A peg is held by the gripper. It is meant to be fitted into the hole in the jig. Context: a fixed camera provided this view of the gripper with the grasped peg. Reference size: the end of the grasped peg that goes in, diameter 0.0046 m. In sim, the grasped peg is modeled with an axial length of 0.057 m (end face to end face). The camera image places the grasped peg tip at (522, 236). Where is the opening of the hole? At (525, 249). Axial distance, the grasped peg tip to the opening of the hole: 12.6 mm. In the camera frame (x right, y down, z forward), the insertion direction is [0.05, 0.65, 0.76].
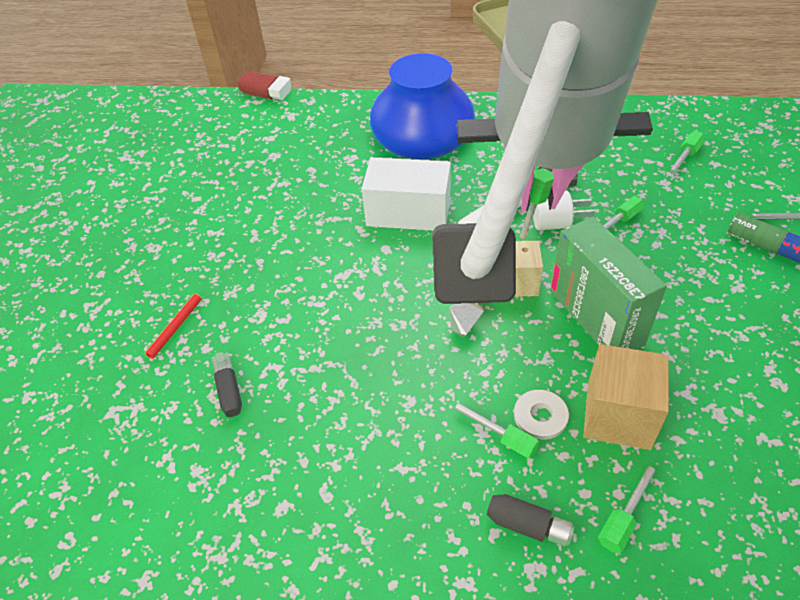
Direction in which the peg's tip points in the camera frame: [-0.11, 0.64, 0.76]
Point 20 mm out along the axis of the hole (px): (527, 229)
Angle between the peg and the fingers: 16.3°
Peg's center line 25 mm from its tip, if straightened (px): (526, 210)
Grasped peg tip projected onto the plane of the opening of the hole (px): (521, 248)
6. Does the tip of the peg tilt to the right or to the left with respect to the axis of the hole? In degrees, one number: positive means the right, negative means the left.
-9.0
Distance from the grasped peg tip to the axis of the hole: 2.7 mm
